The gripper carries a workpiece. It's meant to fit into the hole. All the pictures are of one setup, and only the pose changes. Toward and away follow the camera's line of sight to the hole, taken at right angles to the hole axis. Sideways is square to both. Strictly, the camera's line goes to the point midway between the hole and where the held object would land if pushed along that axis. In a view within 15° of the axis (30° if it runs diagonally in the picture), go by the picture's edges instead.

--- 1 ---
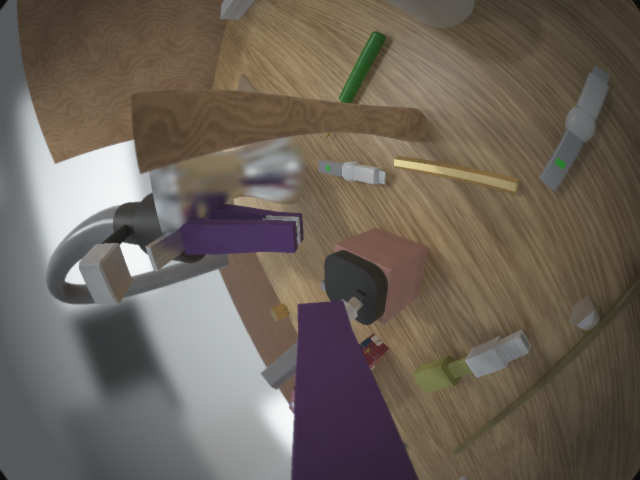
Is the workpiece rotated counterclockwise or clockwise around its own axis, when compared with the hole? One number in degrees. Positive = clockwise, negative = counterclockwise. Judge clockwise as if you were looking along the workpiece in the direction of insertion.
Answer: 10

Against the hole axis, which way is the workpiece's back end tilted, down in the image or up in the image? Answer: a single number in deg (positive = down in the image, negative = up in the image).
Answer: 13

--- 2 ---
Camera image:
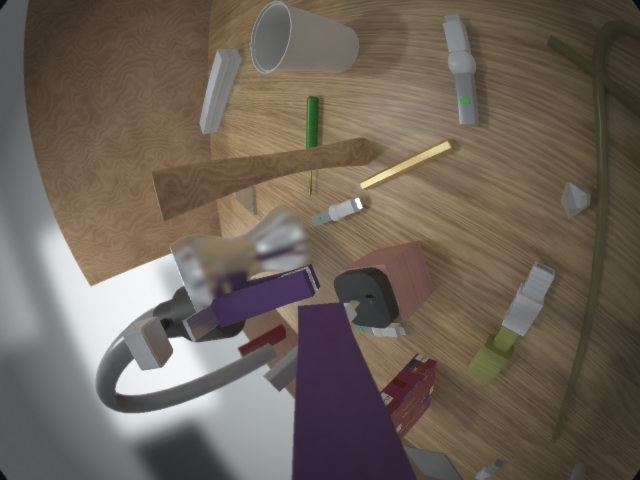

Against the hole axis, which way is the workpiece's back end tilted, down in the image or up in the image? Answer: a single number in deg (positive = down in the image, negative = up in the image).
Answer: 11

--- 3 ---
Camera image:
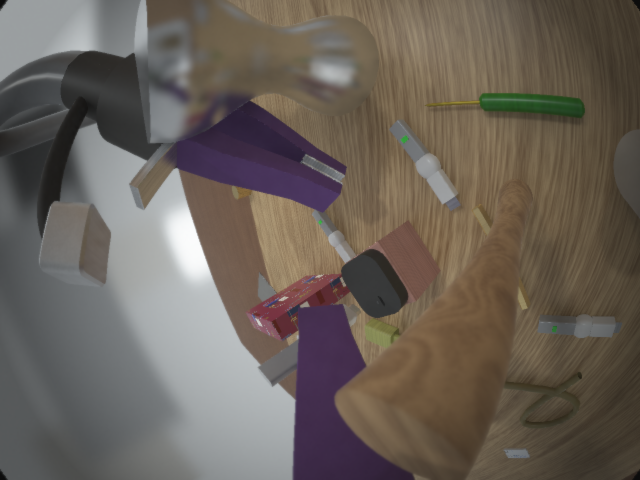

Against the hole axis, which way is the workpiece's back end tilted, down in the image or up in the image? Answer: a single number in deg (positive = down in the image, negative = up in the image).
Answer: 0

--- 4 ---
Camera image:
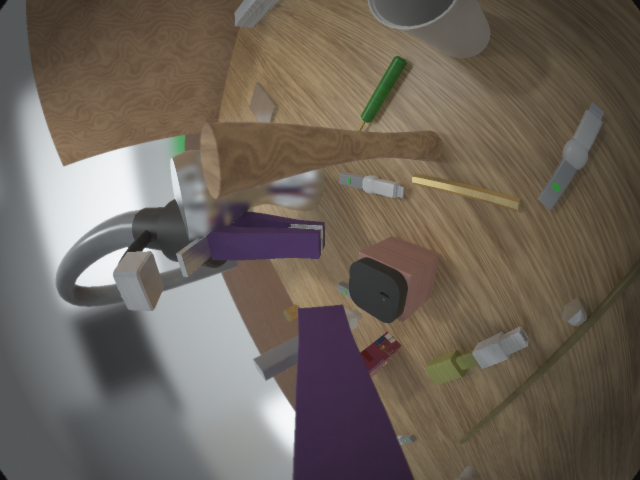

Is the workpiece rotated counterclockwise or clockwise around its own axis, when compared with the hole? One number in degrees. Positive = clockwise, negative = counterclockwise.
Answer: 0

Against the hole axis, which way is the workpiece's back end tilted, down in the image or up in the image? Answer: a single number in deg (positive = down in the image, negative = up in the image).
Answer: 0

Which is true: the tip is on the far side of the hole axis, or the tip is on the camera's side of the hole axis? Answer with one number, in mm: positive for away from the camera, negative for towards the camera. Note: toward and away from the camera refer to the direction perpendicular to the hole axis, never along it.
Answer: 0.0

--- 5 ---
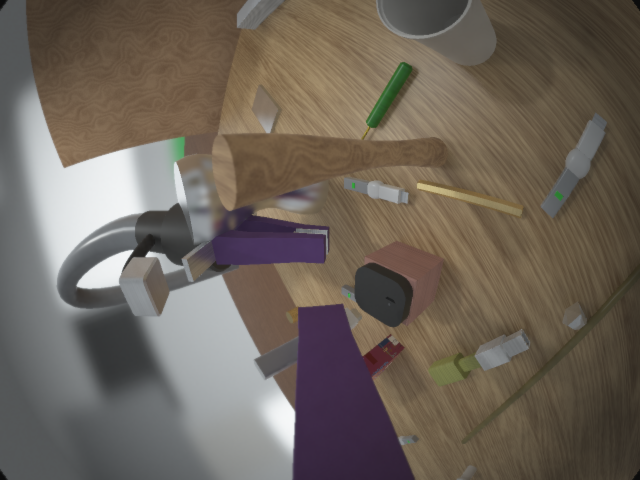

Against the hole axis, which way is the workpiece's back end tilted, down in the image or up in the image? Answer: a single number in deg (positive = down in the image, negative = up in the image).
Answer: 0

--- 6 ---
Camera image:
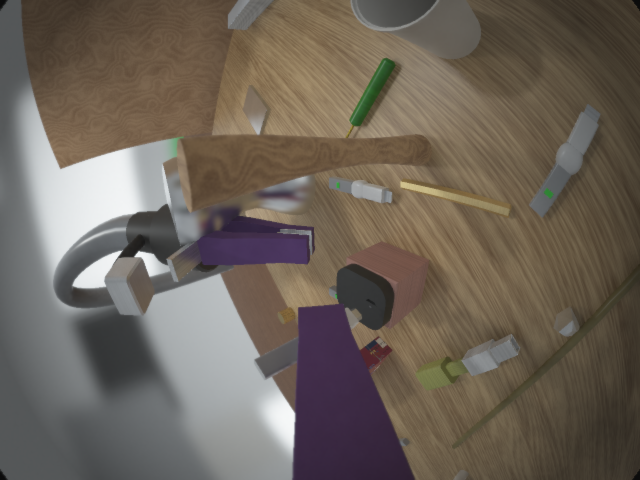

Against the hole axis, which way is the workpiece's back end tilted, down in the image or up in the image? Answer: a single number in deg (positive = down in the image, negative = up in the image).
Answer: 0

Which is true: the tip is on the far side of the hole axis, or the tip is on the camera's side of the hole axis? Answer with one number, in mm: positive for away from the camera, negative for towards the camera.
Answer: -4.9

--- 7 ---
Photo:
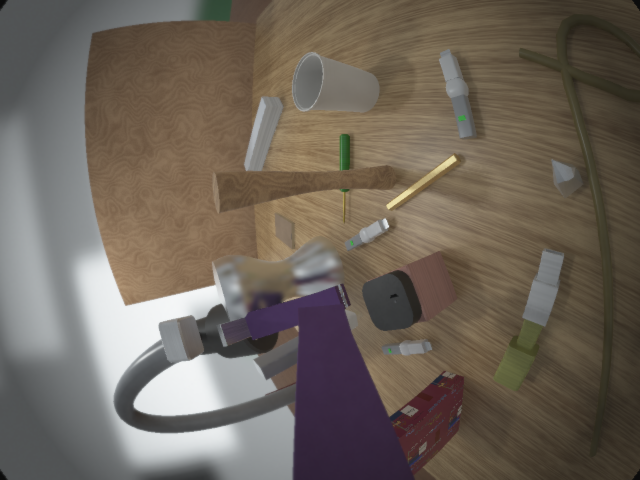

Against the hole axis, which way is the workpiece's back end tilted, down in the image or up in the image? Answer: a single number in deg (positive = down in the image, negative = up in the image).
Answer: 7

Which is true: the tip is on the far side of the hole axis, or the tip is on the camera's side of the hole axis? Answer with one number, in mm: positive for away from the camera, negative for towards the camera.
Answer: 1.3

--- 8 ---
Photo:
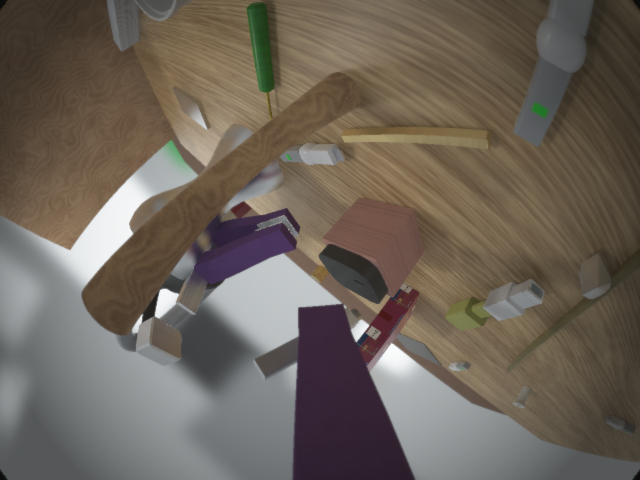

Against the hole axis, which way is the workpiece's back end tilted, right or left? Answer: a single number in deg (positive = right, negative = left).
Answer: -17

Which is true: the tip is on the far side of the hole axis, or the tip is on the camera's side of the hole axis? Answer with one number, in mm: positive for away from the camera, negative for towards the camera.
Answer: 4.0
